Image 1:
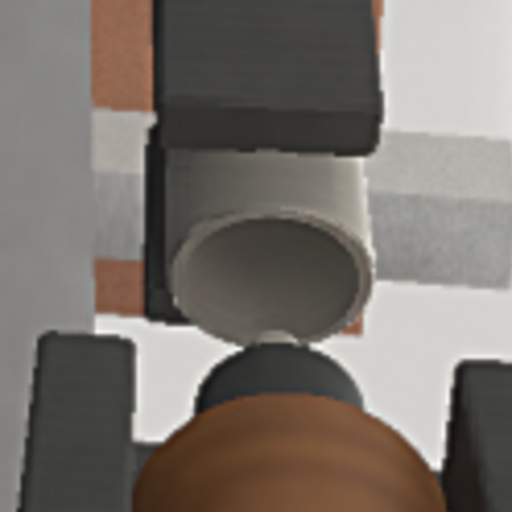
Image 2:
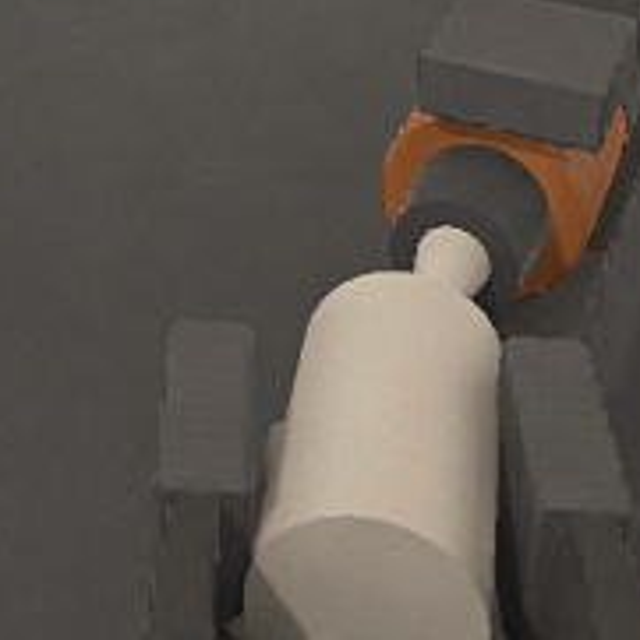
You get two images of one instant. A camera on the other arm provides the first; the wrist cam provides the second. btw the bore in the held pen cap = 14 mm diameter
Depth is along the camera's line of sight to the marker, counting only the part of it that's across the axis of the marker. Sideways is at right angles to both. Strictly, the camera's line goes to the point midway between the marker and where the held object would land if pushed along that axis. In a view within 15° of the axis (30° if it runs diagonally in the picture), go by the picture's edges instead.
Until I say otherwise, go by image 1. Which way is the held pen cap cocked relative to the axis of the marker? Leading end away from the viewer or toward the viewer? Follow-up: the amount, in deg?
away, 12°

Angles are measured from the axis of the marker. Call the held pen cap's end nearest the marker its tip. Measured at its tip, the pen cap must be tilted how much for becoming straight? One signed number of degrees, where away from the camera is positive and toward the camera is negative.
-12°
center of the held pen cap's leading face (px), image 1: (270, 281)
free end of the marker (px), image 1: (274, 353)
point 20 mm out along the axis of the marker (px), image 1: (263, 200)
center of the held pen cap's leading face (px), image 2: (403, 355)
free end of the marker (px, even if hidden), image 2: (432, 300)
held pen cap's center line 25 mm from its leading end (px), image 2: (369, 583)
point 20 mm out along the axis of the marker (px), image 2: (359, 440)
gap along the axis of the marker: 8.7 mm
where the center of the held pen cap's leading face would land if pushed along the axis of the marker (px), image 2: (432, 299)
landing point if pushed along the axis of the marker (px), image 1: (276, 353)
